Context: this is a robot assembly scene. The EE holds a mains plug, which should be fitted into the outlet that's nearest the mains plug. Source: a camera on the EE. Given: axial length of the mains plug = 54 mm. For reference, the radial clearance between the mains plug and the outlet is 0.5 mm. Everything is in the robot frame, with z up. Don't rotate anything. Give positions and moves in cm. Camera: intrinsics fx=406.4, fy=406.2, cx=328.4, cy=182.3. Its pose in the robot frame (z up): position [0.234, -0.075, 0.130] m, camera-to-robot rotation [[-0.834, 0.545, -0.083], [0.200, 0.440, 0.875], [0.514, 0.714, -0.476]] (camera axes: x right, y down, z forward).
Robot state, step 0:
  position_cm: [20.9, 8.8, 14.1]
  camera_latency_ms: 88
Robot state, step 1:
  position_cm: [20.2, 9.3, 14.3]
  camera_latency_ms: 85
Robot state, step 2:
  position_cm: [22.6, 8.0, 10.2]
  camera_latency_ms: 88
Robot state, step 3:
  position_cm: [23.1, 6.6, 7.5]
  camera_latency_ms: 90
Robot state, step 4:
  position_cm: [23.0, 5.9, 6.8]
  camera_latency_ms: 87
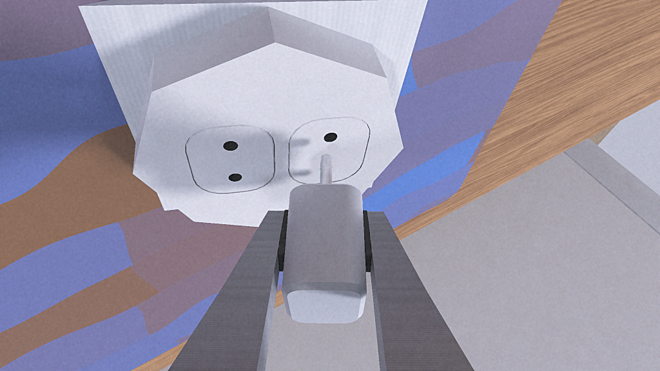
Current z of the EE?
6.8 cm
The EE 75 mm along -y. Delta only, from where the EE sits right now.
[0.0, -7.5, 0.0]
